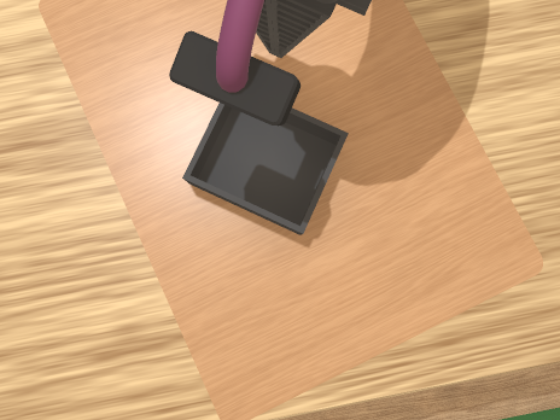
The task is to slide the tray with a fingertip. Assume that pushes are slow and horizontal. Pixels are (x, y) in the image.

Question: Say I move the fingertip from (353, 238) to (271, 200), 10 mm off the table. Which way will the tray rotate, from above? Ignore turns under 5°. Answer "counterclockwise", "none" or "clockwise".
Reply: clockwise
